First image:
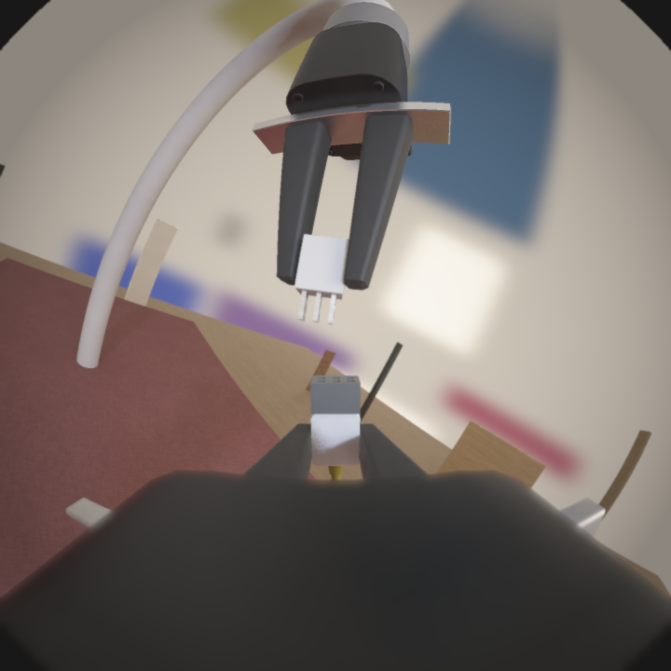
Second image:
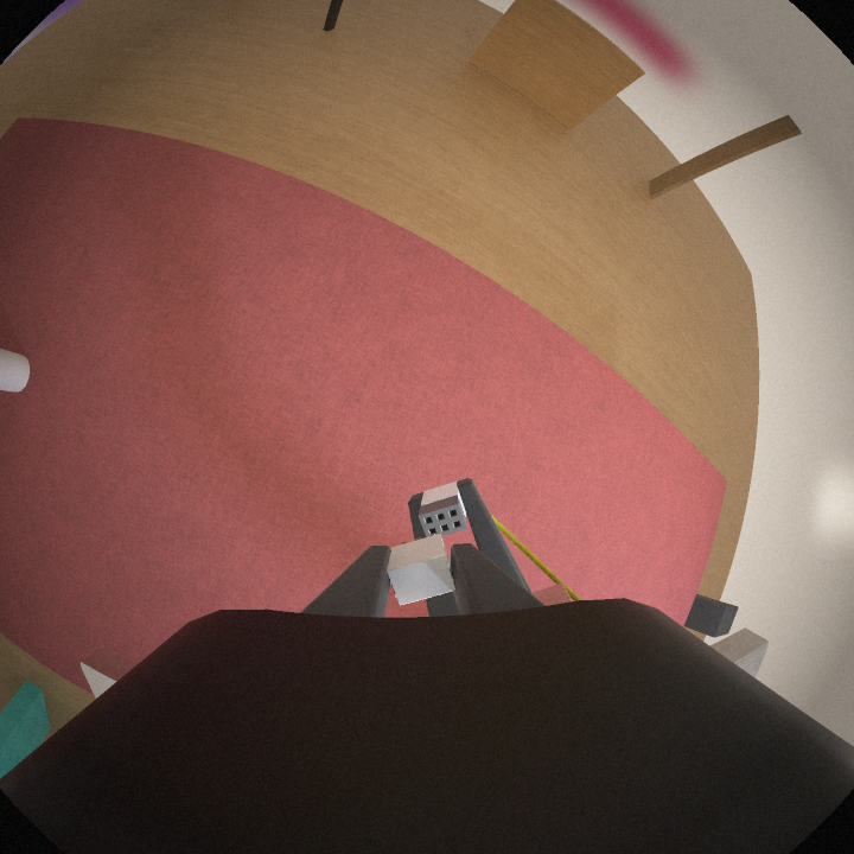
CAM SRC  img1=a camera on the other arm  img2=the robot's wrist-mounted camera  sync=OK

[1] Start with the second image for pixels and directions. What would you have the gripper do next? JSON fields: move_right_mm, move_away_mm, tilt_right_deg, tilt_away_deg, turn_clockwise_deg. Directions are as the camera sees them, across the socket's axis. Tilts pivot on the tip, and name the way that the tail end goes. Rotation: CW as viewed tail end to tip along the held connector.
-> {"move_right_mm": 7.0, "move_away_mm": -1.3, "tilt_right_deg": -4, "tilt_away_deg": 9, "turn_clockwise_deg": -2}
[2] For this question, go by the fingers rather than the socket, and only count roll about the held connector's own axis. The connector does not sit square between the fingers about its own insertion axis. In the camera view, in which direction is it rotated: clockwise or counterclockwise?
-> Counterclockwise
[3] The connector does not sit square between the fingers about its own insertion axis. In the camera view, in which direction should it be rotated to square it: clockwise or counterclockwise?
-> Clockwise
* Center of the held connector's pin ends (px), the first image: (315, 321)
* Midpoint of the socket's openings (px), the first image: (335, 379)
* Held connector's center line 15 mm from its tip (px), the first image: (322, 279)
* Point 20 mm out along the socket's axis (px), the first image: (335, 321)
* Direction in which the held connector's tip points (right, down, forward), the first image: [-0.14, 0.99, -0.04]
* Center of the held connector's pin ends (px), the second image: (420, 546)
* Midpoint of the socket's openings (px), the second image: (442, 522)
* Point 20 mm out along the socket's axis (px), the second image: (441, 545)
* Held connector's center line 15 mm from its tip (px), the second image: (421, 561)
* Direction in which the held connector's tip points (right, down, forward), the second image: [-0.03, 0.02, 1.00]
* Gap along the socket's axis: 19.9 mm
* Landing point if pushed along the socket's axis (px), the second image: (424, 523)
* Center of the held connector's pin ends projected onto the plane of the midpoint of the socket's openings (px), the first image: (316, 378)
